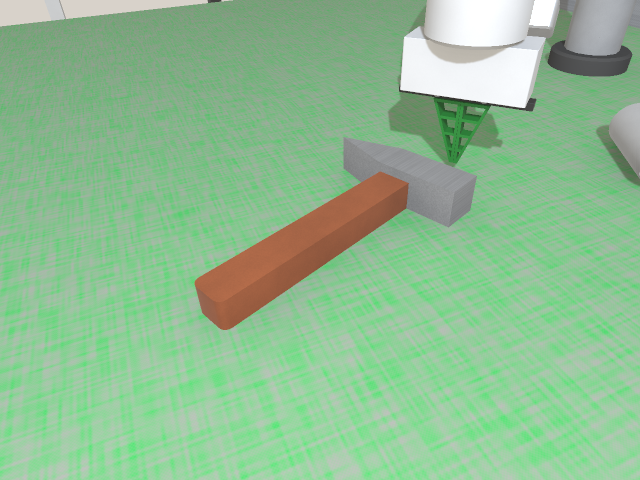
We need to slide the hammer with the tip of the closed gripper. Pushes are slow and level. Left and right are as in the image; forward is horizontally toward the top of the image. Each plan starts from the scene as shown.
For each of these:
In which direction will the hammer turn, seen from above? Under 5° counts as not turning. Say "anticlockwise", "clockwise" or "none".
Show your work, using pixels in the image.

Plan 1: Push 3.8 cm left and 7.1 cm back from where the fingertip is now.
Center of mass: [402, 184]
Path: [453, 161] to [422, 210]
Looking along the push, its line passes 2.1 cm left of the center of mass.
Pushing on the left turns it clockwise.
Answer: clockwise

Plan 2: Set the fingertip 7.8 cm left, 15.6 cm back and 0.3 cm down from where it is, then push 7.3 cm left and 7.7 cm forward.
Center of mass: [402, 184]
Path: [376, 302] to [260, 225]
Looking along the push, its line passes 9.7 cm left of the center of mass.
Pushing on the left turns it clockwise.
Answer: clockwise

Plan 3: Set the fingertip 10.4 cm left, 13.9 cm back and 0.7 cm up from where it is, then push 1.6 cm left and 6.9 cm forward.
Center of mass: [402, 184]
Path: [329, 269] to [305, 204]
Looking along the push, its line passes 7.4 cm left of the center of mass.
Pushing on the left turns it clockwise.
Answer: clockwise

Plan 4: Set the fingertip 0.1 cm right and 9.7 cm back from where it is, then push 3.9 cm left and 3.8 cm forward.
Center of mass: [402, 184]
Path: [490, 231] to [420, 201]
Looking along the push, its line passes 0.1 cm left of the center of mass.
That leaves almost no lever to turn it.
Answer: none

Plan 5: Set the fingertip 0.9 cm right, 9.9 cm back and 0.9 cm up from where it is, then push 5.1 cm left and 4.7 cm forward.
Center of mass: [402, 184]
Path: [504, 221] to [412, 186]
Looking along the push, its line passes 0.1 cm left of the center of mass.
That leaves almost no lever to turn it.
Answer: none

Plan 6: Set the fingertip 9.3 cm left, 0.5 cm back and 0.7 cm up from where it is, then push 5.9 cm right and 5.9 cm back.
Center of mass: [402, 184]
Path: [339, 159] to [427, 196]
Looking along the push, its line passes 0.3 cm right of the center of mass.
The fingertip meets that side 74° from head-on, so it slides along it, and the force ends up right of the center of mass.
That turns it counterclockwise.
Answer: anticlockwise

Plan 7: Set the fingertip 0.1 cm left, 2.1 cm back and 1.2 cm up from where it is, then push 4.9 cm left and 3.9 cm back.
Center of mass: [402, 184]
Path: [461, 159] to [404, 188]
Looking along the push, its line passes 1.1 cm left of the center of mass.
Pushing on the left turns it clockwise.
Answer: clockwise

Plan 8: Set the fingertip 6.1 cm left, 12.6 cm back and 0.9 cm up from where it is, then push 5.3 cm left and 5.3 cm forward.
Center of mass: [402, 184]
Path: [401, 250] to [312, 204]
Looking along the push, its line passes 6.6 cm left of the center of mass.
Pushing on the left turns it clockwise.
Answer: clockwise
